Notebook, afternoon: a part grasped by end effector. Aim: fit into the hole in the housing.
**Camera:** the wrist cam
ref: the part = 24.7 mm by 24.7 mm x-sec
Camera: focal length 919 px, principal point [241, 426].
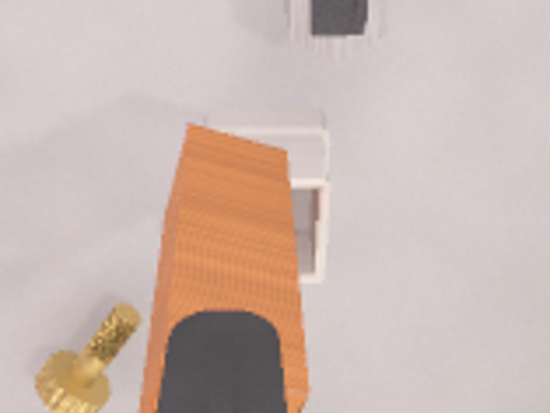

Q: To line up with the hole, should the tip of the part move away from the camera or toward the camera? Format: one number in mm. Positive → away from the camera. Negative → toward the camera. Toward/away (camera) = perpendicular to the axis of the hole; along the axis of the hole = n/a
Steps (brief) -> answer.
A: Tip at [224, 181], hole at [268, 233]
Gap along the axis ≈ 0.2 mm
Pushed straight in, it lands at [224, 181]
Its miss has a component of 53.0 px toward the camera
Scale that way ≈ 3.59 px/mm
Offset = 53.0 / 3.59 = 14.8 mm
=> 14.8
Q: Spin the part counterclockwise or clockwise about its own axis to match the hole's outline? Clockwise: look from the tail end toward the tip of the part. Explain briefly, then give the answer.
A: Across its tip, its midline runs from [179, 169] to [268, 193]
Matched to the hole, that would run from [178, 181] to [270, 181]
So it's rolled about 16° clockwise
=> counterclockwise
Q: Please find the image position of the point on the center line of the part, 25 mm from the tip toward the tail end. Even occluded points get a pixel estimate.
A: [223, 229]
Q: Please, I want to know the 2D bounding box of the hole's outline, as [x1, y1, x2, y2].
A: [218, 188, 320, 276]
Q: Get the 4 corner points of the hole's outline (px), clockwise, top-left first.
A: [218, 188], [320, 188], [314, 276], [220, 276]
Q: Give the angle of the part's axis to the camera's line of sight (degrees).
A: 26
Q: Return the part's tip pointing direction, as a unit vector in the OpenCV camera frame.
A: [0.00, -0.65, 0.76]
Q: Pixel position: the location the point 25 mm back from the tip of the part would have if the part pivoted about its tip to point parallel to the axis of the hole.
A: [223, 229]
